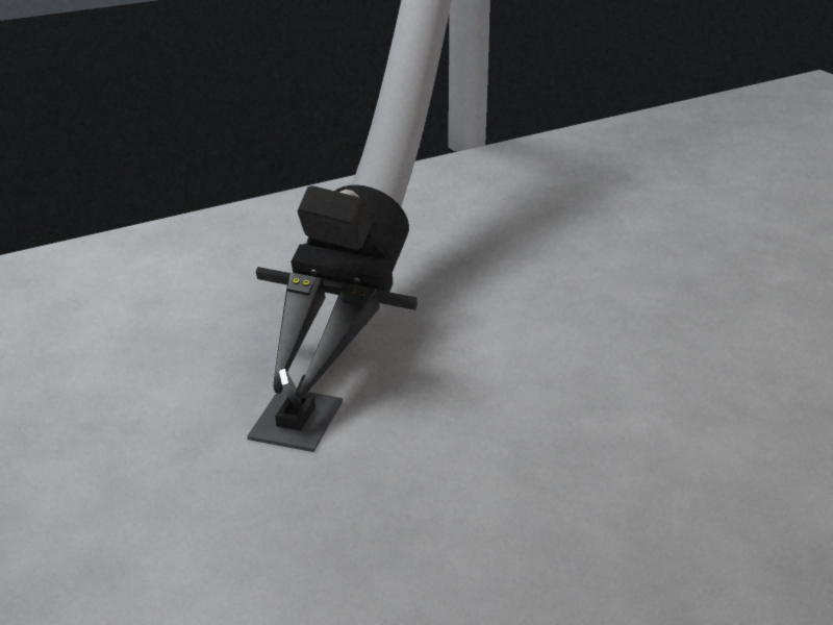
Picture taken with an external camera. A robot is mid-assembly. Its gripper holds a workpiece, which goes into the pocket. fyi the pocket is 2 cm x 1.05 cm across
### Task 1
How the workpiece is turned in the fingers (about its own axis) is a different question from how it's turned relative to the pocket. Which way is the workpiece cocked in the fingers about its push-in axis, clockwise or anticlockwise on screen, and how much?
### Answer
anticlockwise, 32°
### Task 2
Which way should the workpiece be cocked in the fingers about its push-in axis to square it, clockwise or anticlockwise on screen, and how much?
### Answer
clockwise, 32°
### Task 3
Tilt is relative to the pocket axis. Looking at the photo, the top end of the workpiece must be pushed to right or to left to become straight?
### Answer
right
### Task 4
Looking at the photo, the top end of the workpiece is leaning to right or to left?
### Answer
left
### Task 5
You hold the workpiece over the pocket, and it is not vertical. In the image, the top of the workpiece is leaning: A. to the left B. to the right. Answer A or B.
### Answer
A
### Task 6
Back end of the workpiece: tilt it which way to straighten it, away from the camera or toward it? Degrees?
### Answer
Away from the camera, 13°
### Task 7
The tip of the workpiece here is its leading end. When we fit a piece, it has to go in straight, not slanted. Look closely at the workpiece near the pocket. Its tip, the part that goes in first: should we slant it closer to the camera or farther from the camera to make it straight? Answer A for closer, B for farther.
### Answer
A
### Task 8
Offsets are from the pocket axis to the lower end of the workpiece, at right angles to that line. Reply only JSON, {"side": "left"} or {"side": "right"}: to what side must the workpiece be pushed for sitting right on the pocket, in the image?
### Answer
{"side": "left"}
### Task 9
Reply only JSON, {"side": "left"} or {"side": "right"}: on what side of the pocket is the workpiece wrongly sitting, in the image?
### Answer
{"side": "right"}
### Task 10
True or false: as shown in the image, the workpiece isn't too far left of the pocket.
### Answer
True
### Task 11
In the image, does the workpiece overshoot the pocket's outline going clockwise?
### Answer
No.
